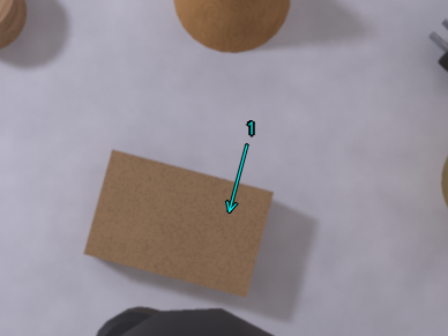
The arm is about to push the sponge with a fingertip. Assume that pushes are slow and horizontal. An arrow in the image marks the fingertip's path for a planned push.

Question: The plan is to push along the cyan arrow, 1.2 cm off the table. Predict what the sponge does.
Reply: It slides, and turns clockwise by about 15° (seen from above).
